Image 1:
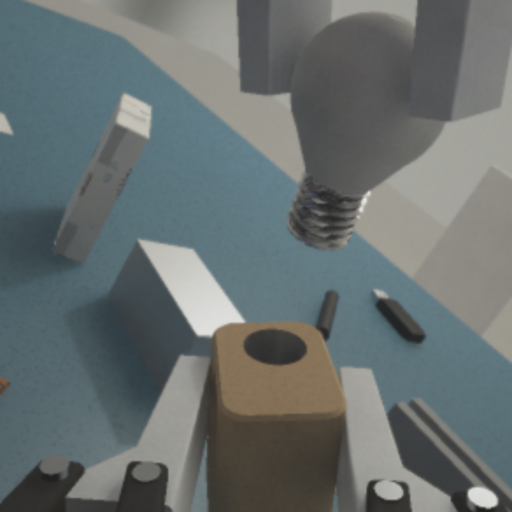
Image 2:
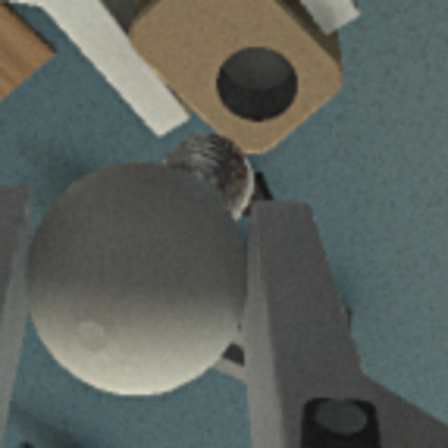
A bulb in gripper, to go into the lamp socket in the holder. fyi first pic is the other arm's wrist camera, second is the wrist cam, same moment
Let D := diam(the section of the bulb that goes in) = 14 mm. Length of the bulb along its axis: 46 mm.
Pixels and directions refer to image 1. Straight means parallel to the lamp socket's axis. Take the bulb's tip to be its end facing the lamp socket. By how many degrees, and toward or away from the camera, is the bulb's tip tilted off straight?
10 degrees, away from the camera.

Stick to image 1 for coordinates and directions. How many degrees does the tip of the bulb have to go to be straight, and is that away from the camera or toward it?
10°, toward the camera

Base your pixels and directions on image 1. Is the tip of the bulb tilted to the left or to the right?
The tip is tilted to the left.

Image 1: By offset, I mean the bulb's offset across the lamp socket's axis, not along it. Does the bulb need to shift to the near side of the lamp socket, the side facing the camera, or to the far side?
far

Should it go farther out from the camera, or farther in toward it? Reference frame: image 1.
Farther out from the camera, 1.7 mm.

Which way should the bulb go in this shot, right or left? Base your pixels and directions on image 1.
It should go left.

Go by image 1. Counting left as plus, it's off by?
-6.5 mm

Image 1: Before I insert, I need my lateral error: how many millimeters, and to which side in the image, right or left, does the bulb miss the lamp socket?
6.5 mm, right
